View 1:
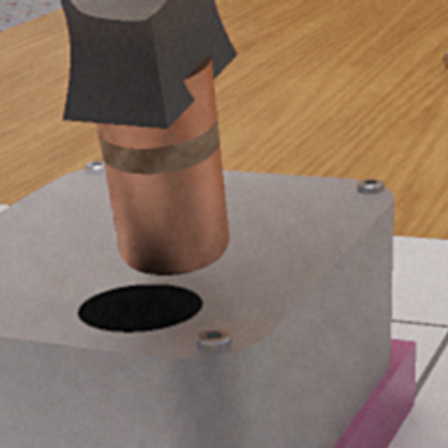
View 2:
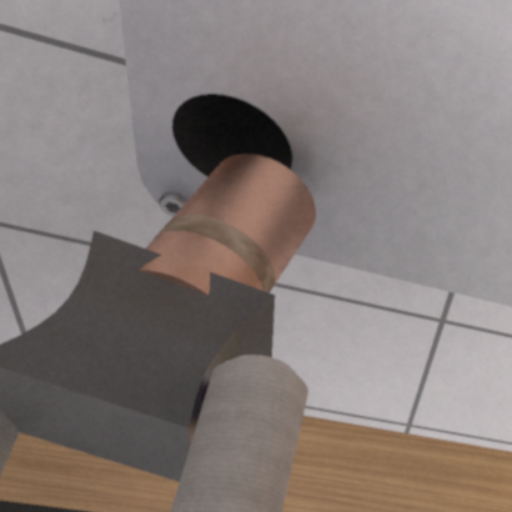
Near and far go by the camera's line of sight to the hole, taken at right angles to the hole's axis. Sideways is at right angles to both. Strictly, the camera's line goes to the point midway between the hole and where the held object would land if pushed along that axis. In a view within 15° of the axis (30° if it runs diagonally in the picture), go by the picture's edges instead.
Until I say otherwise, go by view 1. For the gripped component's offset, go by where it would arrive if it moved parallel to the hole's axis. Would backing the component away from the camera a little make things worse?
Yes

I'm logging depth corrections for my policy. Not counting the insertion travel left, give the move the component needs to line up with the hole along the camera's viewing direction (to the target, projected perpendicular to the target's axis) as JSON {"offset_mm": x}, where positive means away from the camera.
{"offset_mm": -5}

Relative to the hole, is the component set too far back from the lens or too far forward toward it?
Too far back from the lens, 5 mm.

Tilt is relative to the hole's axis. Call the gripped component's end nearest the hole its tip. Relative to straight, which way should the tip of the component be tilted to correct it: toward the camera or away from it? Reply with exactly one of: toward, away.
toward

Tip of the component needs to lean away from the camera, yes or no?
No

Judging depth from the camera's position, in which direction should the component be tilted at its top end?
Away from the camera's position

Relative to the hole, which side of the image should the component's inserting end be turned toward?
Left

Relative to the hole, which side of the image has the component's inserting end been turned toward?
Right

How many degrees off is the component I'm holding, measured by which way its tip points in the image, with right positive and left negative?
3°

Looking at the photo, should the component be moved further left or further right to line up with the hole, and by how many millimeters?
Further left, 6 mm

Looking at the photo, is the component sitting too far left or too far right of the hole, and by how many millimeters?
Too far right, 6 mm

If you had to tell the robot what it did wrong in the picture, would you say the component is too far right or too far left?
I'd say it's too far right.
